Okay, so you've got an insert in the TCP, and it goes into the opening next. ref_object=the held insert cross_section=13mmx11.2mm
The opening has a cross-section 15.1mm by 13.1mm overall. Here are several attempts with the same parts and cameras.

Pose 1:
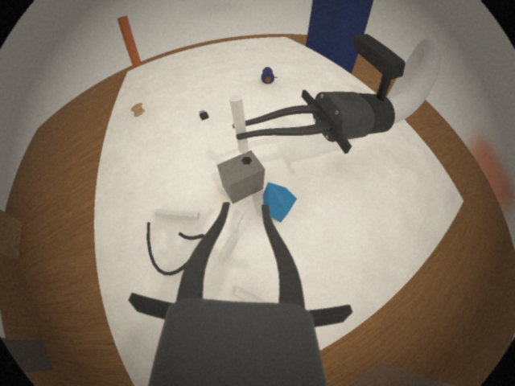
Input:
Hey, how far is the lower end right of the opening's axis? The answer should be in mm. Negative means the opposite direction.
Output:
-2.9

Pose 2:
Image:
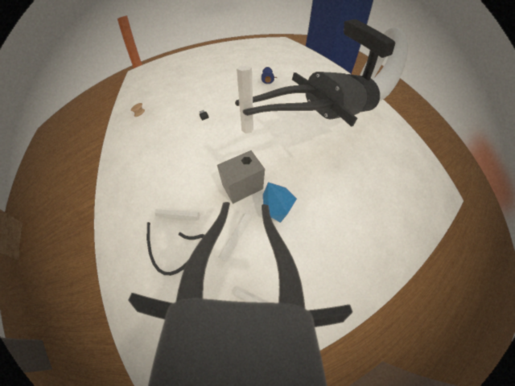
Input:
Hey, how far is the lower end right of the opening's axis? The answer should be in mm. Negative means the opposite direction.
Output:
2.6

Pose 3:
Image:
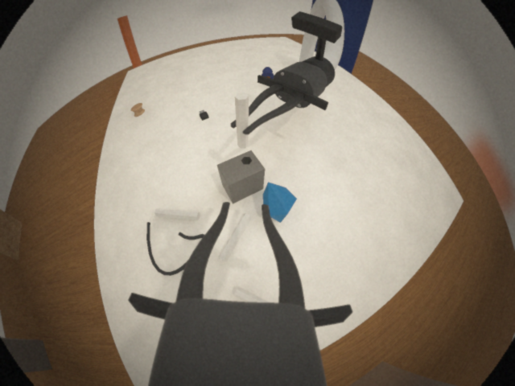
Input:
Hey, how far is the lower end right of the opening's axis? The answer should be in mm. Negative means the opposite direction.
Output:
-3.5

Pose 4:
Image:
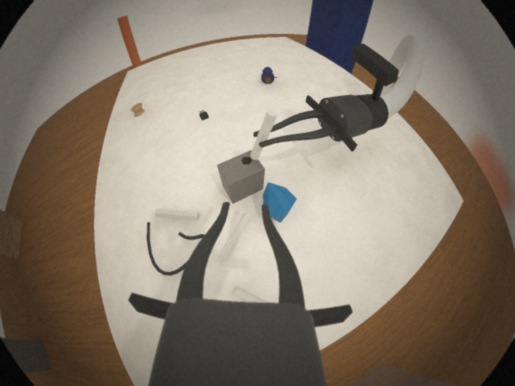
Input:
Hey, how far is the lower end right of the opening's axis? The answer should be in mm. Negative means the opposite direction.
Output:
10.7

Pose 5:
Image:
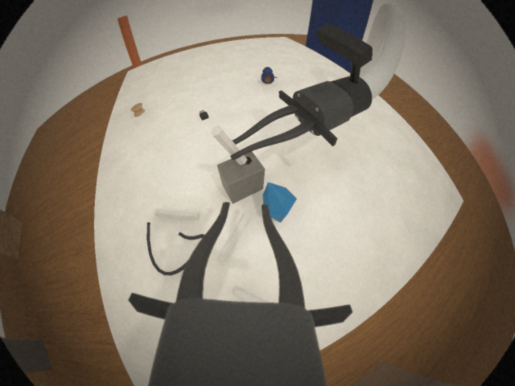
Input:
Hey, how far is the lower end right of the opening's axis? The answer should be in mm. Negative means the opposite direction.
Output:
-5.5

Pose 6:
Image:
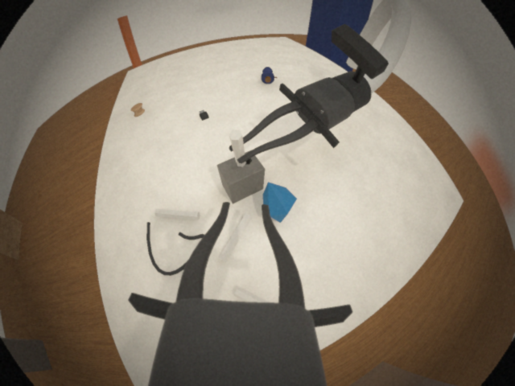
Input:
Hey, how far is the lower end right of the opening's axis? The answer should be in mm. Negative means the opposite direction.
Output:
-7.3
